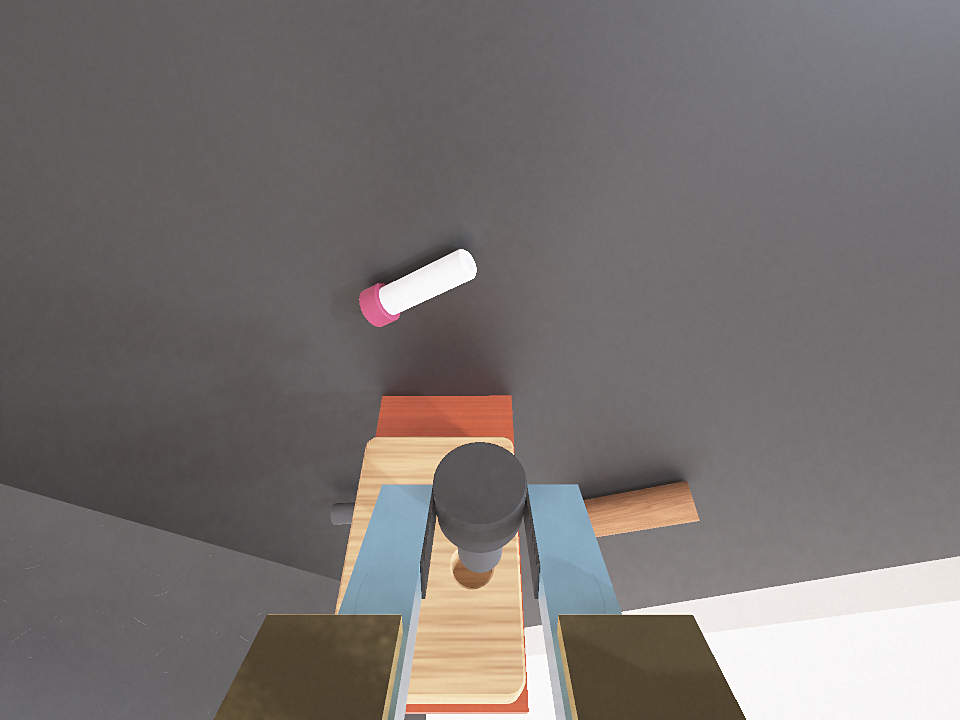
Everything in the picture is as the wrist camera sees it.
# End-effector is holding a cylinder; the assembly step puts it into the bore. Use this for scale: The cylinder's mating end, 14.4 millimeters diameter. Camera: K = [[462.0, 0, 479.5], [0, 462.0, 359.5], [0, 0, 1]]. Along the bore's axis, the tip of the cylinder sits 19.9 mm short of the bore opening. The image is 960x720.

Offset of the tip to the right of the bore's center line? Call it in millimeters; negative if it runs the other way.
2.7
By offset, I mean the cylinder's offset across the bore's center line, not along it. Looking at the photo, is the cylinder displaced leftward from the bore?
No
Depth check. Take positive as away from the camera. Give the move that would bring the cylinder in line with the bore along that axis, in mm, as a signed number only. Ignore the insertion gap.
+1.4
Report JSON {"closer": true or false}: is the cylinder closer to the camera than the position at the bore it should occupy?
{"closer": true}
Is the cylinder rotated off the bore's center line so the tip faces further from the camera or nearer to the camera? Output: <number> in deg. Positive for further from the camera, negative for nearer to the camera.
-3
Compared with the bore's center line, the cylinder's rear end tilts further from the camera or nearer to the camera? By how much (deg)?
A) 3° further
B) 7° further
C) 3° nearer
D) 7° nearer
A
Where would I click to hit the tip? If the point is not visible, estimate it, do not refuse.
(479, 549)
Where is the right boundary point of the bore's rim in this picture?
(492, 564)
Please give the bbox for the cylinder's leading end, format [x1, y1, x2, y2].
[457, 528, 502, 572]
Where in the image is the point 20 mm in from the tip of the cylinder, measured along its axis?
(479, 522)
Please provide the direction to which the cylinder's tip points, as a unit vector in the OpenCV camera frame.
[0.00, 0.69, 0.72]
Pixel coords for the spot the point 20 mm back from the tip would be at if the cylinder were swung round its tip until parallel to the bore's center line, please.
(479, 526)
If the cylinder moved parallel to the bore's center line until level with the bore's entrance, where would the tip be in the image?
(480, 569)
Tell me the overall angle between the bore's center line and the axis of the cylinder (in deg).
3
